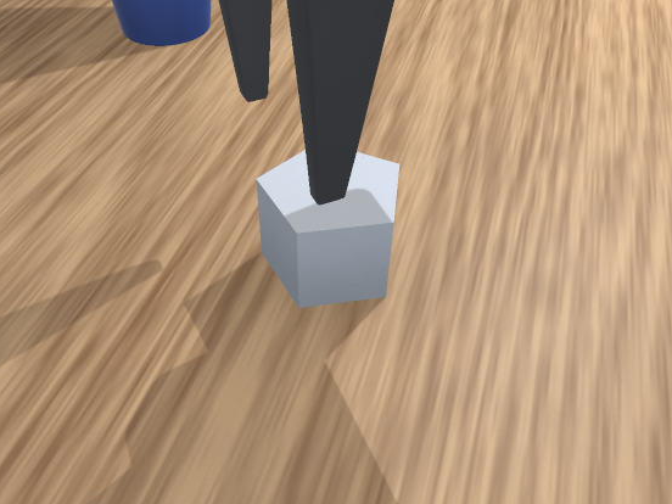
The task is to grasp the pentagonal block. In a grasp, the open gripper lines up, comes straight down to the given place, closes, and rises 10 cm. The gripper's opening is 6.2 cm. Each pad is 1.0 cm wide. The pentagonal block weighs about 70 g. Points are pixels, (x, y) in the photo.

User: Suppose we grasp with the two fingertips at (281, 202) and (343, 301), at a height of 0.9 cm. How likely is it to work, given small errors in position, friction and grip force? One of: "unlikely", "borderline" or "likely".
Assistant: likely
